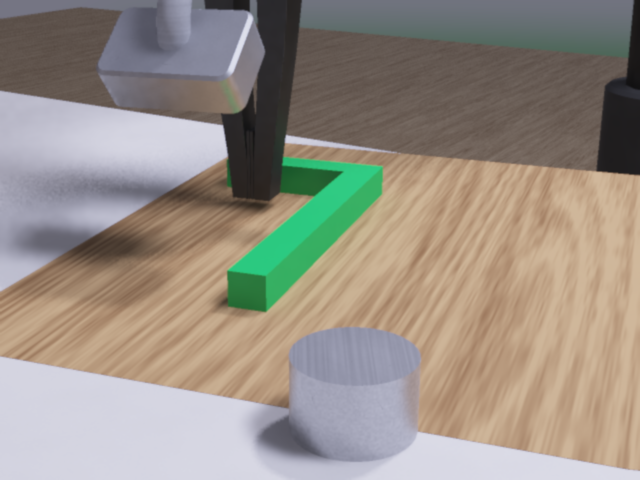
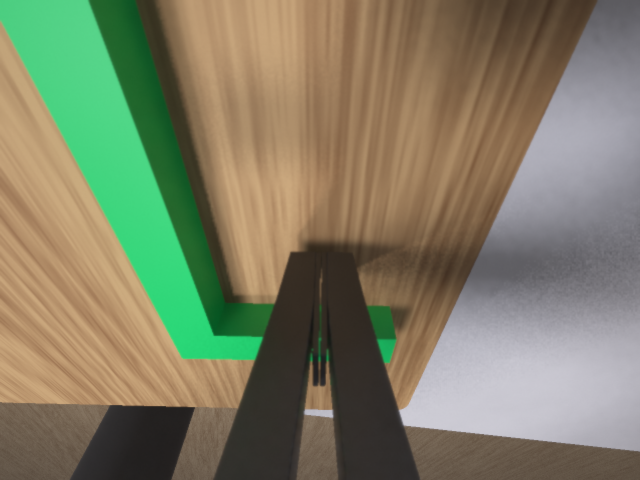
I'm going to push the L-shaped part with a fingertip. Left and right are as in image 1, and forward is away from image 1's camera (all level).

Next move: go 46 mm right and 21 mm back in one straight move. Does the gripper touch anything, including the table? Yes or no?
Yes
